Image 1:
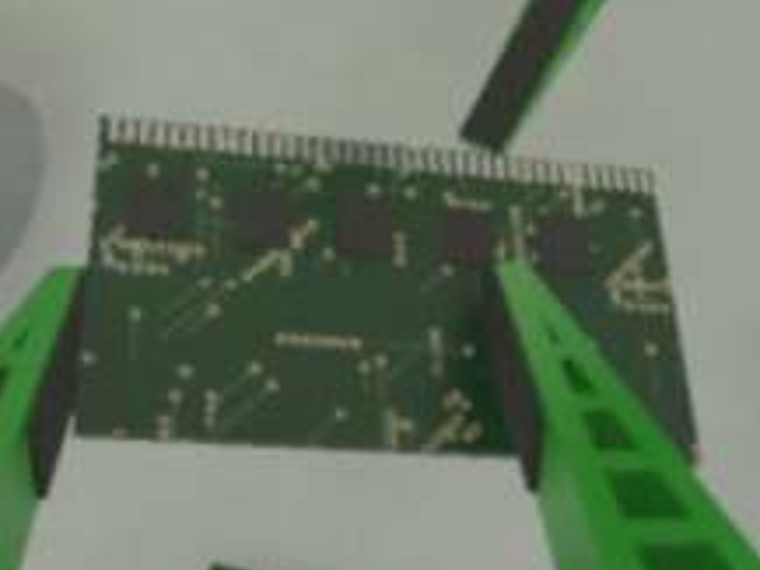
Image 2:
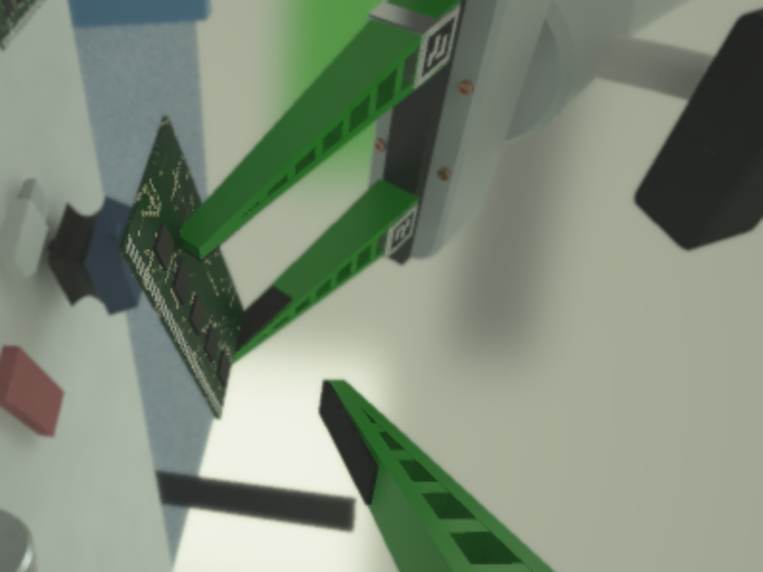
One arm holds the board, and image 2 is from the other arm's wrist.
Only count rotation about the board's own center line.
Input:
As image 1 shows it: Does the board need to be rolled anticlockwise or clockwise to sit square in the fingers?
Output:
Anticlockwise
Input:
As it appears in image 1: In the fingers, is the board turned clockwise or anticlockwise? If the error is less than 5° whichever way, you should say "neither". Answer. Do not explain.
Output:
Clockwise
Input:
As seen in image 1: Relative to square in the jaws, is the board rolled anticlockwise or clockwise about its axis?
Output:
Clockwise
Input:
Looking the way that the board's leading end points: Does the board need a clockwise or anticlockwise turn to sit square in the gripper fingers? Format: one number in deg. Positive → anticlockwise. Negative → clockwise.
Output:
+10.4
